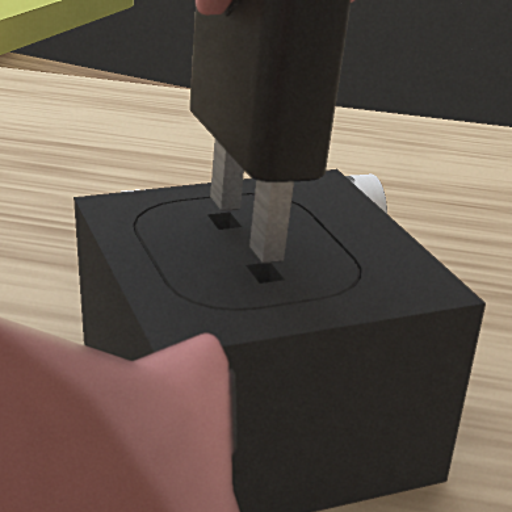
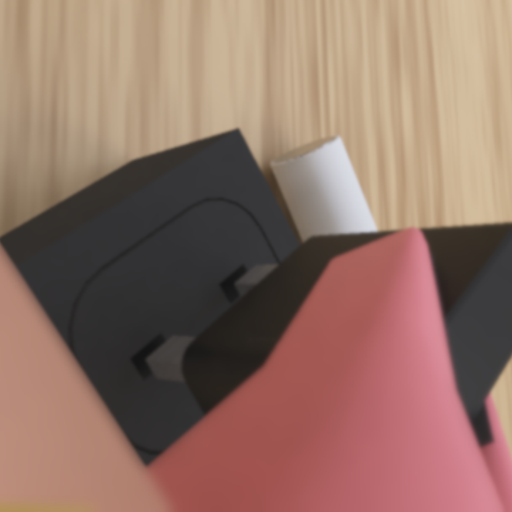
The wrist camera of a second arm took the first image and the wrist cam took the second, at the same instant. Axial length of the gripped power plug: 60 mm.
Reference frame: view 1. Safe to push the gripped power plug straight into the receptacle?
Not yet. Tilt the gripped power plug's rear end 3 degrees left, pivoting on its tip. Then slide it straight in.
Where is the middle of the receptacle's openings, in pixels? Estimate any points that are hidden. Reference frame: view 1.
(243, 245)
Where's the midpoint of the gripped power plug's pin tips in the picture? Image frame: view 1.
(244, 229)
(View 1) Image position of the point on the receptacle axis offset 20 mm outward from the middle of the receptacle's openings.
(248, 142)
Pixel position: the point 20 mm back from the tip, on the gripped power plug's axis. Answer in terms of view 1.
(255, 123)
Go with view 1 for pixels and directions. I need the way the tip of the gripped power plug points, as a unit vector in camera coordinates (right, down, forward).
[-0.09, 0.82, 0.57]
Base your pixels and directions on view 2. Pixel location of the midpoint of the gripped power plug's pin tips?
(208, 317)
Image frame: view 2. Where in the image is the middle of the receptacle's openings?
(197, 317)
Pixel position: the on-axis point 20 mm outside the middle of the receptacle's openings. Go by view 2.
(267, 314)
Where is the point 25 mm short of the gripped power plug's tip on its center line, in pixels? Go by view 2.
(304, 320)
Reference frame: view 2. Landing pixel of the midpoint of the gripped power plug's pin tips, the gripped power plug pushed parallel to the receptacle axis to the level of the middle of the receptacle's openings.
(197, 318)
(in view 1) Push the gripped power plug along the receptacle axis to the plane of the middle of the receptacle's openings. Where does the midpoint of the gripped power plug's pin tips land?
(243, 245)
